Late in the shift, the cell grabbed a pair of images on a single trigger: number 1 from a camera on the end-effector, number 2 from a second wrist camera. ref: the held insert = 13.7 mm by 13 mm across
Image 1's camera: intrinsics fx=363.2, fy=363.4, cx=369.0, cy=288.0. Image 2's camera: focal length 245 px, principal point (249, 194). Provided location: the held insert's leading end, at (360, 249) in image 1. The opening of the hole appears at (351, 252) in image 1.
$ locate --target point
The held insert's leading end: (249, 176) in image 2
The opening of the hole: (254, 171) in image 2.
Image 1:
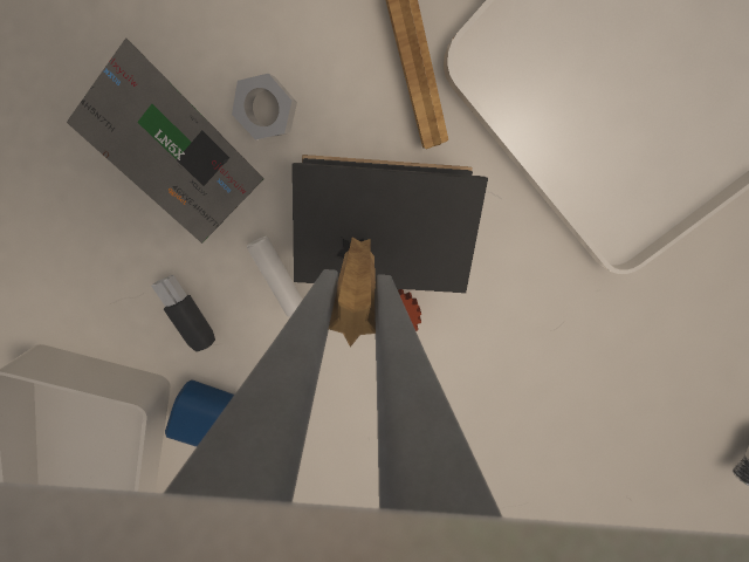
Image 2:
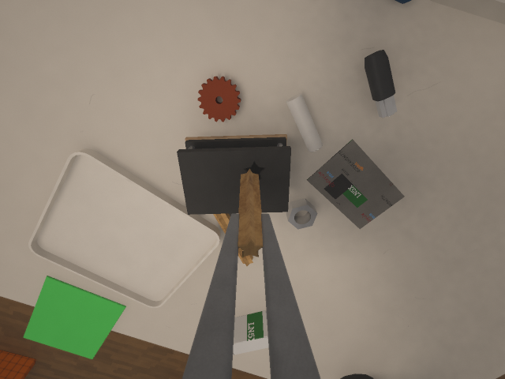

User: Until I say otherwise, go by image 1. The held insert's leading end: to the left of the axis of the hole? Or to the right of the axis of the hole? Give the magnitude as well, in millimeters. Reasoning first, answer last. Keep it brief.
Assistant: Tip at (360, 249), hole at (351, 252)
Gap along the axis ≈ 3.4 mm
Pushed straight in, it lands at (360, 247)
Its miss has a component of 8.1 px to the right
Scale that way ≈ 2.1 px/mm
Offset = 8.1 / 2.1 = 3.9 mm
=> Right, 3.9 mm

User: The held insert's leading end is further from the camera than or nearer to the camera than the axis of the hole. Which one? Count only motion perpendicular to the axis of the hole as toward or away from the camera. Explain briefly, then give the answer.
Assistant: Image 1: tip at (360, 249), hole at (351, 252)
Image 2: tip at (249, 176), hole at (254, 171)
Let g be the gap along the axis, d the offset away from image 1's camera, and s the offset to the right in image 1
s ≈ 3.9 mm
In image 1 it looks -1.8 mm out along the axis: 0.31 g + 0.95 d - 0.03 s = -1.8
In image 2 it looks 3.6 mm out along the axis: 0.38 g - 0.92 d - 0.08 s = 3.6
Solving: g = 3.4 mm, d = -2.9 mm
=> Nearer

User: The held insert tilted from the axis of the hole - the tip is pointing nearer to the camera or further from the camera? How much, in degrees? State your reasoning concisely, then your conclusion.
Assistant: If it were straight, the held insert would be seen about 18° from end-on
It's seen about 14° from end-on
Its rear end leans 18 - 14 = 4° nearer to the camera, so its tip points further from the camera
=> Further, 4 degrees

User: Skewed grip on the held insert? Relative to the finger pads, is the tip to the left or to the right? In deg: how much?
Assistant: 0 degrees
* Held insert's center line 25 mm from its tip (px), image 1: (358, 265)
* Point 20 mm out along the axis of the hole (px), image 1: (349, 266)
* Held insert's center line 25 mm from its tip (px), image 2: (249, 193)
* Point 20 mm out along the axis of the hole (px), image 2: (255, 182)
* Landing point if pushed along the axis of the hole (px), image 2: (249, 174)

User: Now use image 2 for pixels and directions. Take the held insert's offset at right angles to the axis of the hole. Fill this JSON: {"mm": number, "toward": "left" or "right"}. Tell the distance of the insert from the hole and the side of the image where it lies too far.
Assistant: {"mm": 4.0, "toward": "left"}

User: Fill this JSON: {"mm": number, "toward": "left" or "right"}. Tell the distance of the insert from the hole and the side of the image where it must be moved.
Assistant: {"mm": 4.0, "toward": "right"}

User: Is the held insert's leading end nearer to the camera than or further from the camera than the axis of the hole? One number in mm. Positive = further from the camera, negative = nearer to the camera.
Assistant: 2.6
